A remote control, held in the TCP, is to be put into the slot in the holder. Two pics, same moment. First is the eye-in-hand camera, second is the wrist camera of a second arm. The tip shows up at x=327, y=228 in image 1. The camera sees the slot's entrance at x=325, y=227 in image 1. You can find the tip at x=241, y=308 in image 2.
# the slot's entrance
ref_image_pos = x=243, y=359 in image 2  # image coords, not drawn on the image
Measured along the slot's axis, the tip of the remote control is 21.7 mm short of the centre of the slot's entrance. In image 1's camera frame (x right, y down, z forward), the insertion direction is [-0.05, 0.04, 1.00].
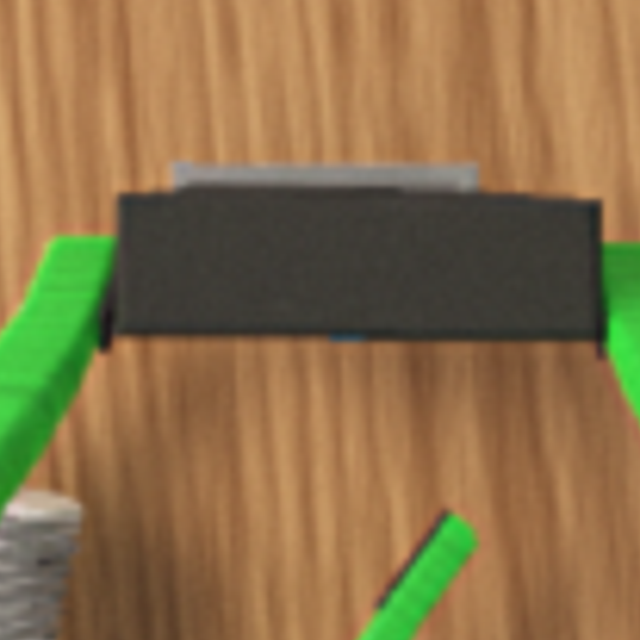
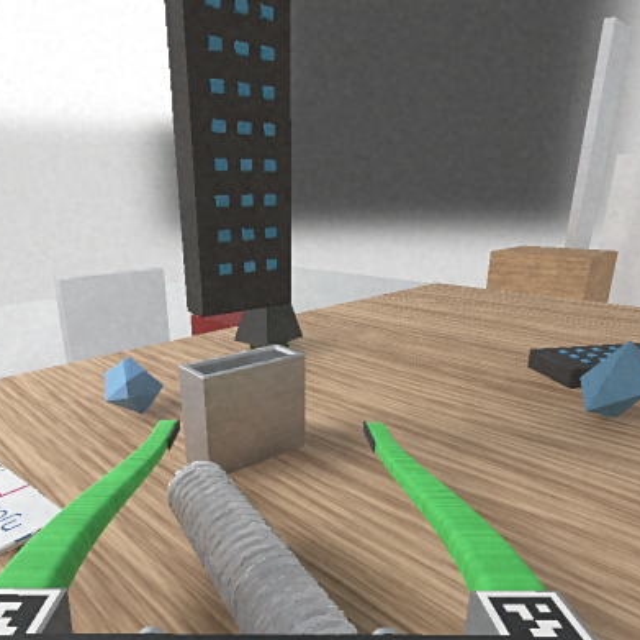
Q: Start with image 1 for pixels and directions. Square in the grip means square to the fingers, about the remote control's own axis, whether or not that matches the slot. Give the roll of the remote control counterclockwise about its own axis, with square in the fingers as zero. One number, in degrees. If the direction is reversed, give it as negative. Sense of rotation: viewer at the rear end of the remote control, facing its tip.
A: 0
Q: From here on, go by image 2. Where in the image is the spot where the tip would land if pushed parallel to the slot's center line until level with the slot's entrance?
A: x=243, y=359
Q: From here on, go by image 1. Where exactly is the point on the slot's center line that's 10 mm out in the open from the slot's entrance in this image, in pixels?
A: x=326, y=228
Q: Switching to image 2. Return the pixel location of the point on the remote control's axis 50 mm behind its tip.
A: x=236, y=174
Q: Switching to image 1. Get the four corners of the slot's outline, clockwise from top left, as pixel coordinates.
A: x=193, y=185, x=456, y=188, x=455, y=267, x=192, y=265
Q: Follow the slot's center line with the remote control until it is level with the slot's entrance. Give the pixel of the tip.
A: x=325, y=225
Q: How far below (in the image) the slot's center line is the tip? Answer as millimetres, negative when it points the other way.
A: -0.2
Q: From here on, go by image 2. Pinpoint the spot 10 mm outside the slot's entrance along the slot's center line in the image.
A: x=242, y=336
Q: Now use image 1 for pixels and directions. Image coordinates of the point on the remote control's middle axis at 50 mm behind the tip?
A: x=335, y=238
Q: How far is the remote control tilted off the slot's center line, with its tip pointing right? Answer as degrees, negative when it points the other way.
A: 0
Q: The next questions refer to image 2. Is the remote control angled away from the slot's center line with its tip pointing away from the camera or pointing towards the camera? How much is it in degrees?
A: 0°
